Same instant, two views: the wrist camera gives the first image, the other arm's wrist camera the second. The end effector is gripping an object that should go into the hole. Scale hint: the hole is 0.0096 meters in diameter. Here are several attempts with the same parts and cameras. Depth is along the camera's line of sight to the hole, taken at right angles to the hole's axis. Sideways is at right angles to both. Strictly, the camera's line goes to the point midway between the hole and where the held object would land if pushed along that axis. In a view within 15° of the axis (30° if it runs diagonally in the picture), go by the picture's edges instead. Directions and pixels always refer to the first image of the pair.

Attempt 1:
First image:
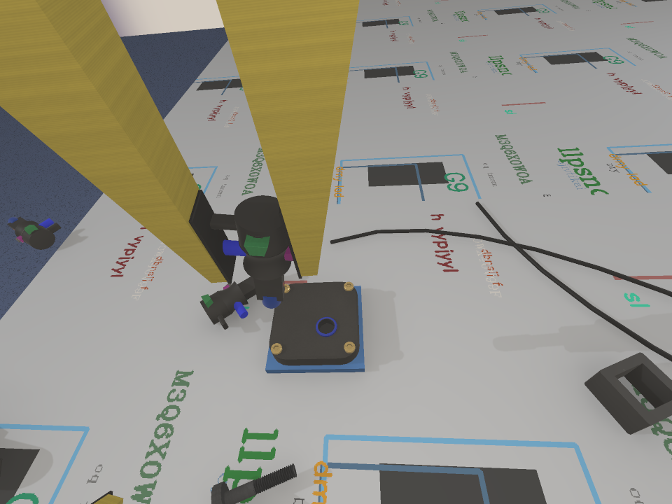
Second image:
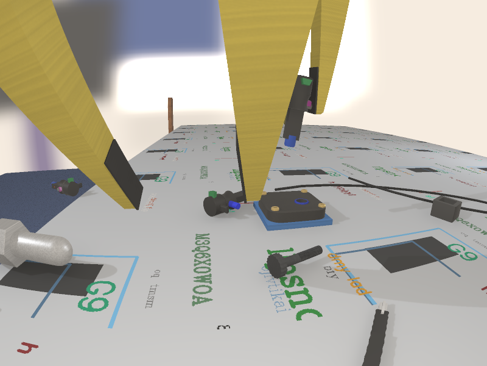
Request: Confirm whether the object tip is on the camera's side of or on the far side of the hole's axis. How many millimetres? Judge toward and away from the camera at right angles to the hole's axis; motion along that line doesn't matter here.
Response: 8.3 mm to the camera's side
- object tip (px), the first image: [271, 301]

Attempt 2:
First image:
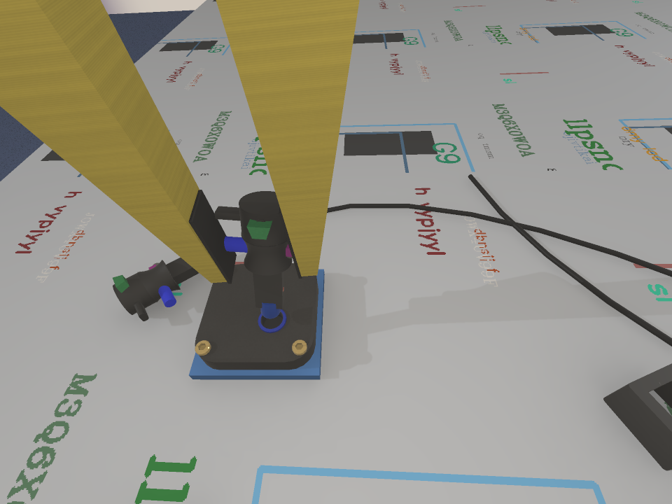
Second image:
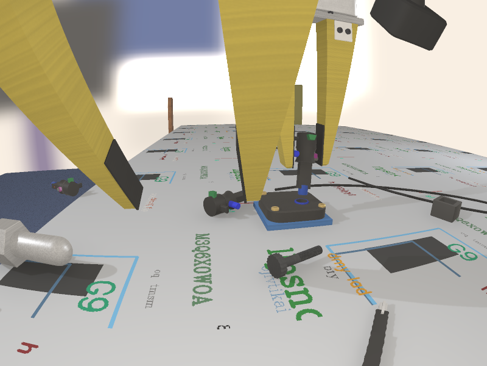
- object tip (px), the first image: [270, 312]

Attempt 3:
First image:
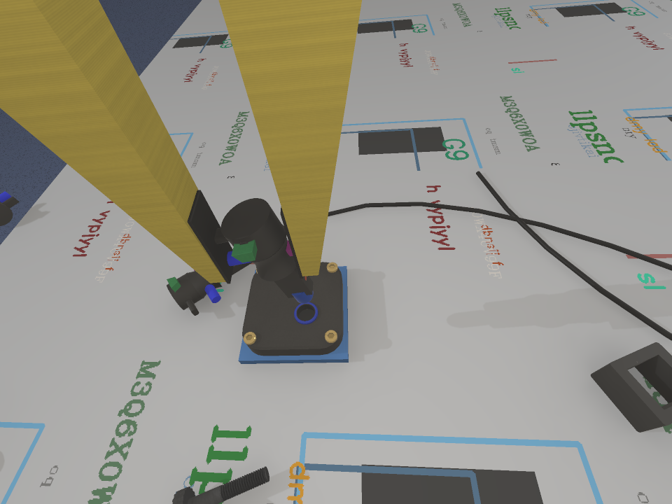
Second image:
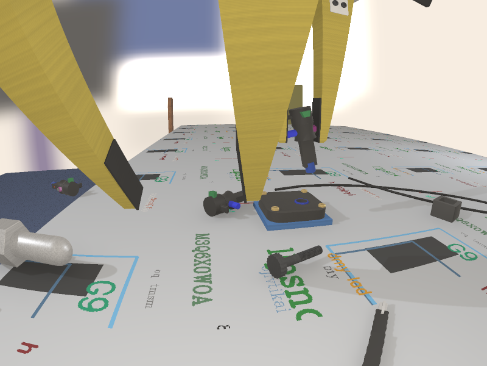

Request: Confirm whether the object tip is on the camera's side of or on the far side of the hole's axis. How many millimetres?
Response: 6.9 mm to the camera's side
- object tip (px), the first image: [305, 296]
